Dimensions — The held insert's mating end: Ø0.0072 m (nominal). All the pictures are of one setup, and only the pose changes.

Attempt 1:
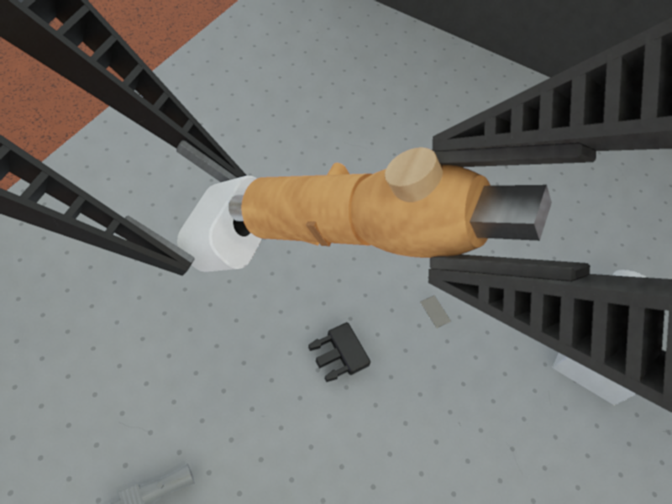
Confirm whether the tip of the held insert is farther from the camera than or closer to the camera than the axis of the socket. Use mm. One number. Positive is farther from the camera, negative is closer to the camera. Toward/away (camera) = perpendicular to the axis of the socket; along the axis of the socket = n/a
-5.7

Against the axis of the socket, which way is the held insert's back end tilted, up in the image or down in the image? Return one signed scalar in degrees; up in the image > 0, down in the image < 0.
-8

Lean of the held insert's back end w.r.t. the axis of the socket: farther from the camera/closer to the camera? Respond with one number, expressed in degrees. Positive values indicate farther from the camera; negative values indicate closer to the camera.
1

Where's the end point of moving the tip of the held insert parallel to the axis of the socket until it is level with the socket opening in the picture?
(224, 210)

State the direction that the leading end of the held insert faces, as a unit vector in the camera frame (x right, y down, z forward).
[-0.79, -0.06, 0.61]

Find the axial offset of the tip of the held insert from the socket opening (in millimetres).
6.0

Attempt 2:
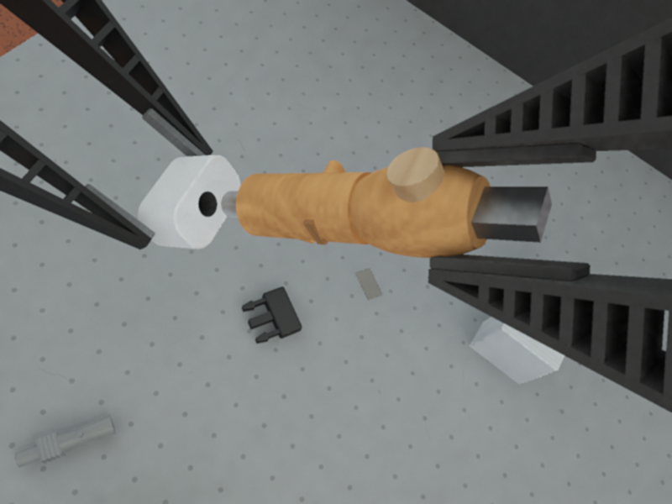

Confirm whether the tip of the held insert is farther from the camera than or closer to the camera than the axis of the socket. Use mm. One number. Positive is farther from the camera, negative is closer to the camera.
-3.6

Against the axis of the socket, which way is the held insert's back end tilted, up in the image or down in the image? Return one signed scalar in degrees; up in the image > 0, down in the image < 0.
-1

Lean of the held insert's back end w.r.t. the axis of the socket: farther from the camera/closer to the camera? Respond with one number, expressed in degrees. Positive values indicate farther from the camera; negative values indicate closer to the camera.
-3

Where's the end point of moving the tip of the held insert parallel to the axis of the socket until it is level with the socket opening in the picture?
(198, 203)

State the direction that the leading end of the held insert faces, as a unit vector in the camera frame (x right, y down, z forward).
[-0.81, -0.08, 0.58]

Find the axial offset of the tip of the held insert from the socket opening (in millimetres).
12.5

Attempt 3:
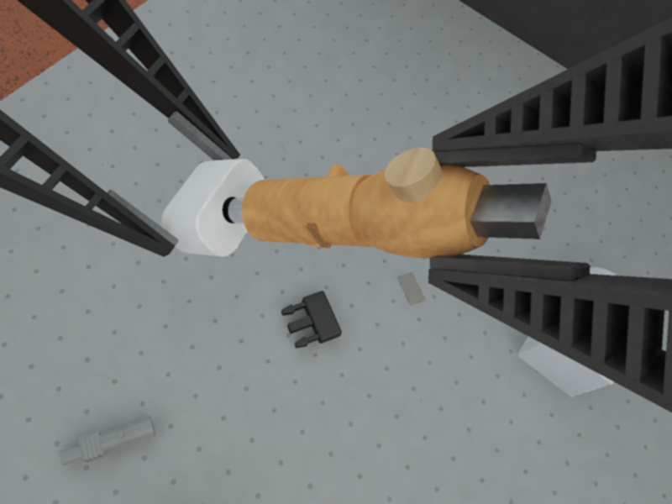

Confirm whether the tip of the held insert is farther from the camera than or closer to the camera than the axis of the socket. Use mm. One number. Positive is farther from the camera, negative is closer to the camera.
0.0

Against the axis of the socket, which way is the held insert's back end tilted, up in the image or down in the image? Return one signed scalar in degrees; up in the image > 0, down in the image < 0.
1

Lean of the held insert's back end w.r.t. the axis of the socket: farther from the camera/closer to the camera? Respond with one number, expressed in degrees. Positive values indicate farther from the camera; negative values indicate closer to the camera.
0

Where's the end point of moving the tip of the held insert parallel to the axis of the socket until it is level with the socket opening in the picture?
(232, 210)

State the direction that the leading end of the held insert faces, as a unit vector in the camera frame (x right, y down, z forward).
[-0.79, -0.05, 0.62]

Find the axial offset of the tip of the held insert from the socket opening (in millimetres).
2.3

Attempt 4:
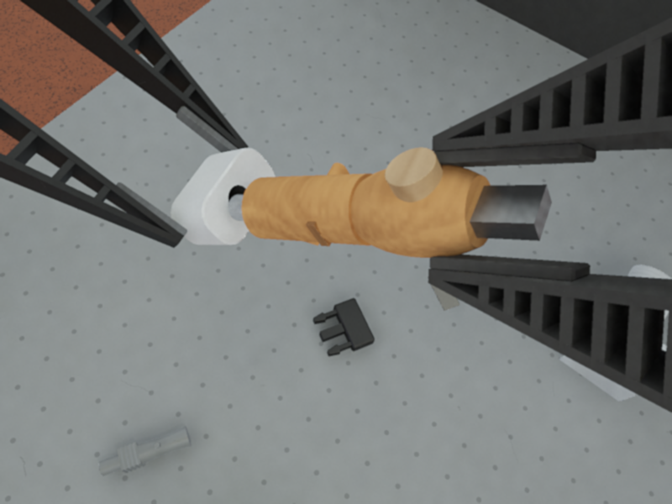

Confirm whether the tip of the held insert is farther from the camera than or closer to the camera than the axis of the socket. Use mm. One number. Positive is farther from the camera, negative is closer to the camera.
-2.0

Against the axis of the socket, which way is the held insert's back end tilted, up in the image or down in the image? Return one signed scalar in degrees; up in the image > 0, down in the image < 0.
-4

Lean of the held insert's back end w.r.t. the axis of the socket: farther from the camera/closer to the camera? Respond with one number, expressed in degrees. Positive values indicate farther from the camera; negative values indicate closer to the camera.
4

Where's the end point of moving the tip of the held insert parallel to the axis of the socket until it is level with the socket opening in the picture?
(234, 207)

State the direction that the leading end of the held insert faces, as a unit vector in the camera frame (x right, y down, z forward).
[-0.79, -0.06, 0.61]

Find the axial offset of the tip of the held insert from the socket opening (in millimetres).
1.6

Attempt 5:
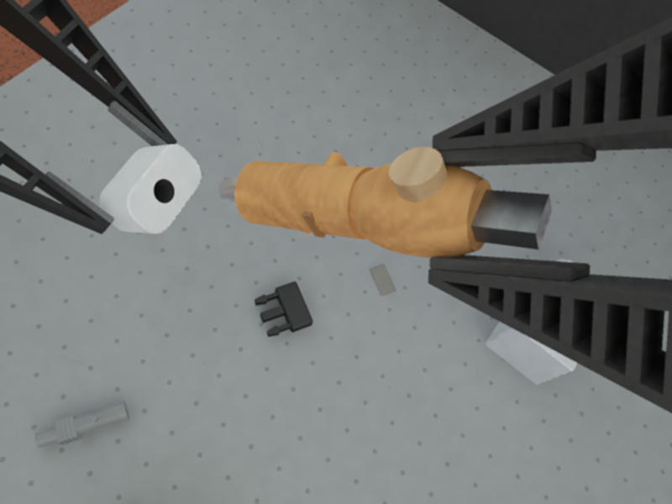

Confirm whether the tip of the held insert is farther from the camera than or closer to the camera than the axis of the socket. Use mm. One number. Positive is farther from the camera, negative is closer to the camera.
0.0

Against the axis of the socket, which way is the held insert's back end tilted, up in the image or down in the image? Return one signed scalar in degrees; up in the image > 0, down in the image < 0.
-5

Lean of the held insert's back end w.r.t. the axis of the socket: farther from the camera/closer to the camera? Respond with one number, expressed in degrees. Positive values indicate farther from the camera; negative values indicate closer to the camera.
3

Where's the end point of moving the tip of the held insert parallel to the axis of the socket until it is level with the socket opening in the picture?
(164, 190)

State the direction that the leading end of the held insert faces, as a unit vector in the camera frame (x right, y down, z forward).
[-0.82, -0.14, 0.56]

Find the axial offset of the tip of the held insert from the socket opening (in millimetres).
29.6

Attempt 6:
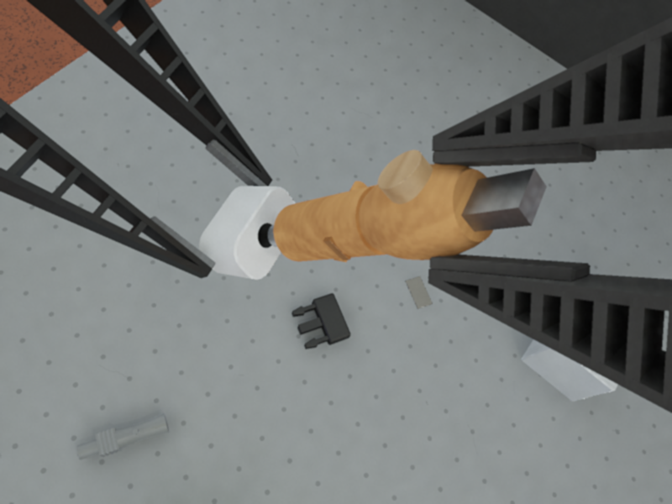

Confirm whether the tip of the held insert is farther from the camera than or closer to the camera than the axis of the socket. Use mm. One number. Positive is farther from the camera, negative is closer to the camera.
1.9

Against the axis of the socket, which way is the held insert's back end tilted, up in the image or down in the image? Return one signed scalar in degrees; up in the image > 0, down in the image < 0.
8

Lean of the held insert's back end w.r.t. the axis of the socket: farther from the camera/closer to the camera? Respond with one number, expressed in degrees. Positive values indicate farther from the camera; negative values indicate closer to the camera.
-13

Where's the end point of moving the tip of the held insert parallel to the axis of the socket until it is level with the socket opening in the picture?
(271, 235)

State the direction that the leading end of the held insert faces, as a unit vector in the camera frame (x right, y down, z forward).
[-0.63, 0.06, 0.77]

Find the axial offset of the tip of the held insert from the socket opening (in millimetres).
2.6

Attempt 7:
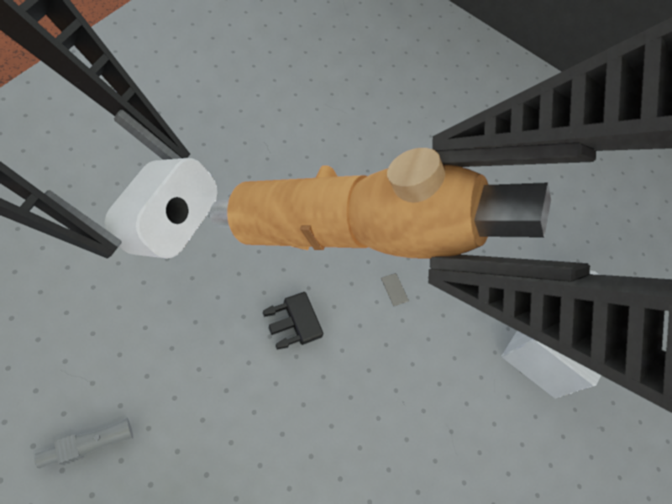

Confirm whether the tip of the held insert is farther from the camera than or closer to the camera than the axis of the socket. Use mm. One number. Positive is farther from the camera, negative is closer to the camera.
4.7

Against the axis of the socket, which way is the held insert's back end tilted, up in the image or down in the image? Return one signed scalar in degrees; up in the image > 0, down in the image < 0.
2

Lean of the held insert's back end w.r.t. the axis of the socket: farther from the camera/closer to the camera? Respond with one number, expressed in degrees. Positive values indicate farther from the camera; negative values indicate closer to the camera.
6

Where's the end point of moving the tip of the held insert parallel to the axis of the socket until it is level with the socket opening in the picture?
(191, 212)

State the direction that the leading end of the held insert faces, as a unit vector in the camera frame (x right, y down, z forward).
[-0.85, -0.03, 0.53]

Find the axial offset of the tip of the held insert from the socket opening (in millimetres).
11.8

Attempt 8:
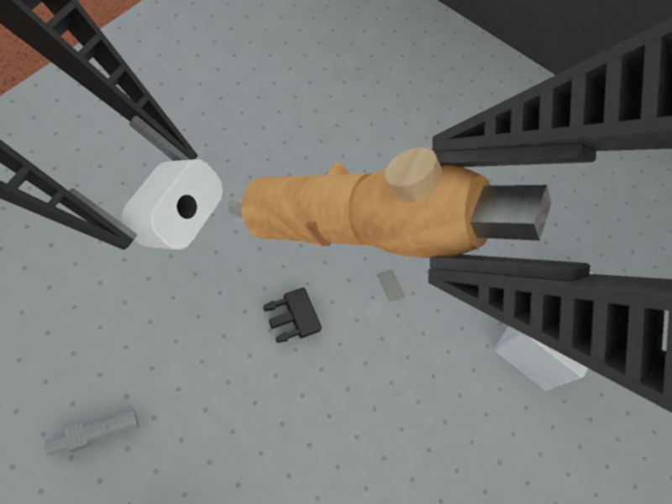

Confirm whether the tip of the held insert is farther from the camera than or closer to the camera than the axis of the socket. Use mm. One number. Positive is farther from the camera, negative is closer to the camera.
0.0

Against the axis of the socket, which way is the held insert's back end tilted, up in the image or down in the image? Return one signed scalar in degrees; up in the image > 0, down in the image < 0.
0

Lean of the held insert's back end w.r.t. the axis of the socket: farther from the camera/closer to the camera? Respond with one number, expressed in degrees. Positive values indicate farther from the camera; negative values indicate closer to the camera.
0

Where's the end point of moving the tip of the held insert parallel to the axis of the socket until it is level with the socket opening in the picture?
(187, 206)

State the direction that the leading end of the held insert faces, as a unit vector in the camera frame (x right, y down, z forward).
[-0.79, -0.06, 0.61]

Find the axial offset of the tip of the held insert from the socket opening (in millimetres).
22.8
